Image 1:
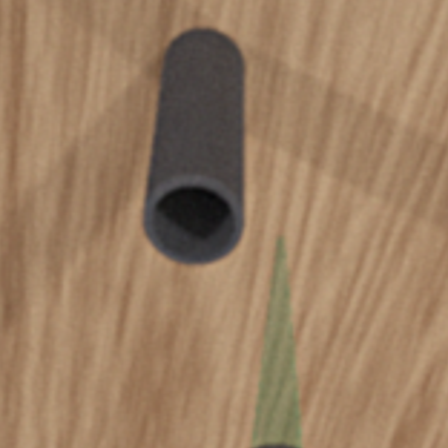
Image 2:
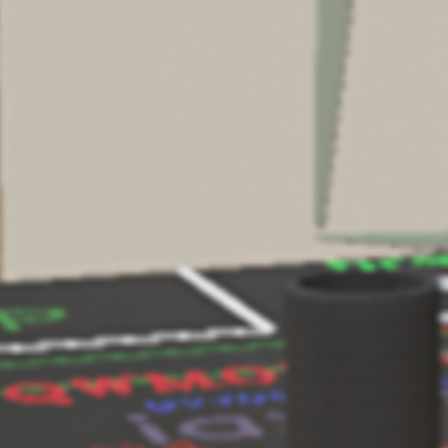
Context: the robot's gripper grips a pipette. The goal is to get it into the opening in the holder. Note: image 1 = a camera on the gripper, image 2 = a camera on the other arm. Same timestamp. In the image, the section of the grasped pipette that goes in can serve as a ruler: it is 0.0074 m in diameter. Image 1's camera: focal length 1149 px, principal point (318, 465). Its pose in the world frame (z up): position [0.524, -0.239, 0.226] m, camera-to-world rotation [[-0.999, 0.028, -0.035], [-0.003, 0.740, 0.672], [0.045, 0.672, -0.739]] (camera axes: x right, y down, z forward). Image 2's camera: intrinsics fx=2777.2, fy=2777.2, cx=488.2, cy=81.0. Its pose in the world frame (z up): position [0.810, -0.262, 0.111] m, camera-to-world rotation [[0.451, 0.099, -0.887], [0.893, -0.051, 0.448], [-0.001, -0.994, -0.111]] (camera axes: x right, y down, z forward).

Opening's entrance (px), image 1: (193, 223)
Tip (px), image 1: (281, 239)
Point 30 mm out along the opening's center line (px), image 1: (186, 327)
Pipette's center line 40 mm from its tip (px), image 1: (277, 404)
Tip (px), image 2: (319, 226)
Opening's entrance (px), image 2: (362, 281)
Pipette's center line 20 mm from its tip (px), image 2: (331, 51)
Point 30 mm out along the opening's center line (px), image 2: (360, 7)
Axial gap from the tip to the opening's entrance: 3.9 mm
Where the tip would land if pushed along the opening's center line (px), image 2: (319, 260)
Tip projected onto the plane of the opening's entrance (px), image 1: (280, 227)
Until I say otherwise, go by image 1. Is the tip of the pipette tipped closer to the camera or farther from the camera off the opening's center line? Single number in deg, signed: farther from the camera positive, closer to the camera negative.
-4
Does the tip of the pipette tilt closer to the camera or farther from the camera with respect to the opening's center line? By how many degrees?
Closer, 4°
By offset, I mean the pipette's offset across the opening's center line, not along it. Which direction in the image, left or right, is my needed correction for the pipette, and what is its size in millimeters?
Left, 14.6 mm
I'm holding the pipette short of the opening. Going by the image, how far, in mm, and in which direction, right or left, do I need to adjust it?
14.6 mm, left
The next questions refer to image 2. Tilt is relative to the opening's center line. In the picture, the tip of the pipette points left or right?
left
